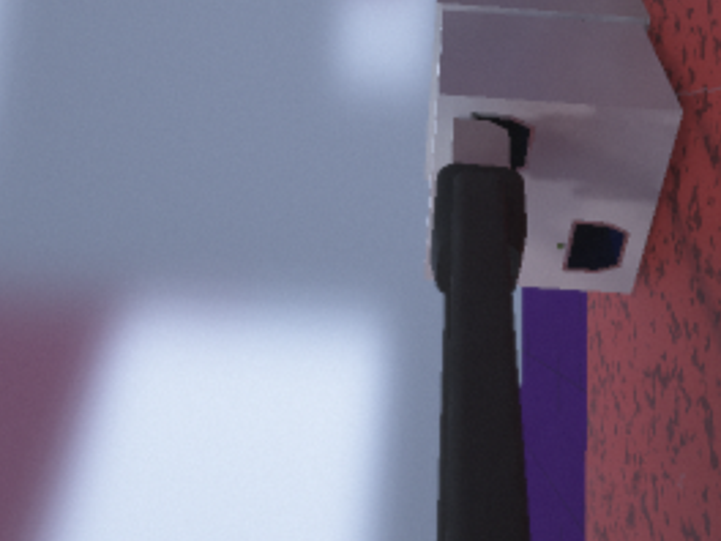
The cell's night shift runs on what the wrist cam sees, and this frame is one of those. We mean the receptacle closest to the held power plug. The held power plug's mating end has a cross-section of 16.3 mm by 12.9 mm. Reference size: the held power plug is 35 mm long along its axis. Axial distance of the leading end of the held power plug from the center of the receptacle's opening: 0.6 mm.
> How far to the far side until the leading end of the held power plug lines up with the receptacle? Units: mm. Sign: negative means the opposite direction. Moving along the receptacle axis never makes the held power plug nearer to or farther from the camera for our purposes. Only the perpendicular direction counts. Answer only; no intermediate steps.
0.9
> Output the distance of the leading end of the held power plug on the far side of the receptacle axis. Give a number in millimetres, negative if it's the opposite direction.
-0.9
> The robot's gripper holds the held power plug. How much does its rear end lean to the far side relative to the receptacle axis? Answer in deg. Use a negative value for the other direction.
2
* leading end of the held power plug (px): [478, 145]
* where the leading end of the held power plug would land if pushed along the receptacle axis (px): [478, 143]
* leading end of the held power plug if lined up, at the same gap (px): [500, 147]
